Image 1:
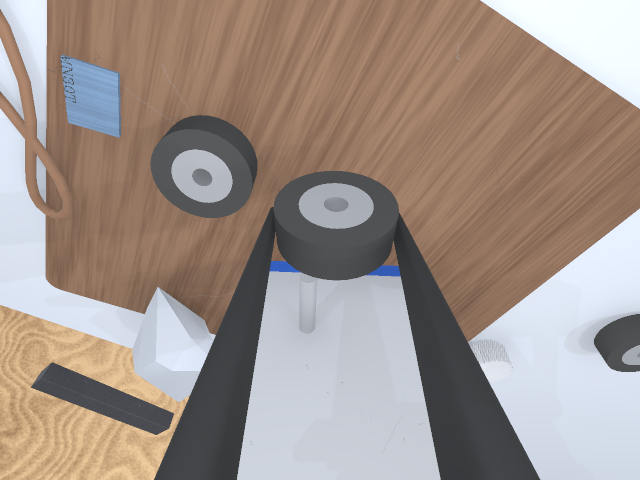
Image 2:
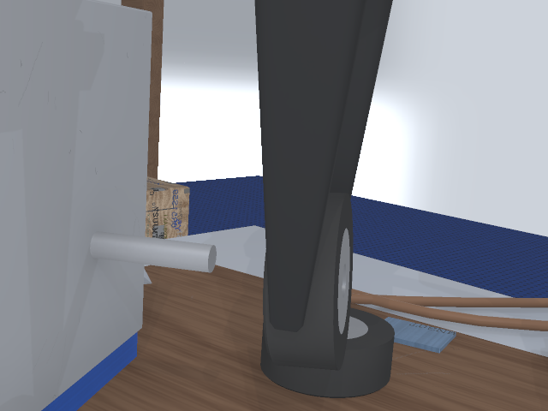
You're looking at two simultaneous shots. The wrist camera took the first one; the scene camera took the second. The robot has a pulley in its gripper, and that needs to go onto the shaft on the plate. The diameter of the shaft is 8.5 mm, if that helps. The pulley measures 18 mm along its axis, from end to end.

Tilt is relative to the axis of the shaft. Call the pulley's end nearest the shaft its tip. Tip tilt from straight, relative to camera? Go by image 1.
4° away from the camera.
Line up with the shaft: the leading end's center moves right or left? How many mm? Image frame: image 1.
left, 10.8 mm
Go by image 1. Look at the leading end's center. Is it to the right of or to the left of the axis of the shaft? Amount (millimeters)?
right, 10.8 mm
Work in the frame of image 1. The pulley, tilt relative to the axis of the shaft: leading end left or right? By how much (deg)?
right, 1°
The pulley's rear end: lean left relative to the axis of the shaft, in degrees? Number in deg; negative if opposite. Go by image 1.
1
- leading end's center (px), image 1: (334, 238)
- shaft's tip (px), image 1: (308, 276)
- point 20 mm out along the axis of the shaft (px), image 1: (309, 243)
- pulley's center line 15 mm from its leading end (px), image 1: (335, 210)
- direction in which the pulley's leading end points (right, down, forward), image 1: [-0.01, 0.73, 0.68]
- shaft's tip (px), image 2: (212, 258)
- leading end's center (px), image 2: (280, 277)
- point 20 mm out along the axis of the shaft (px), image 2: (276, 266)
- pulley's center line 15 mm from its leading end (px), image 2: (333, 280)
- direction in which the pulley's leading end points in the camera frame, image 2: [-0.98, -0.04, 0.20]
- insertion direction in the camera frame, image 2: [-0.97, -0.10, 0.21]
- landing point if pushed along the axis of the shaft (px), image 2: (201, 267)
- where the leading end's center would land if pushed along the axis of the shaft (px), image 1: (331, 277)
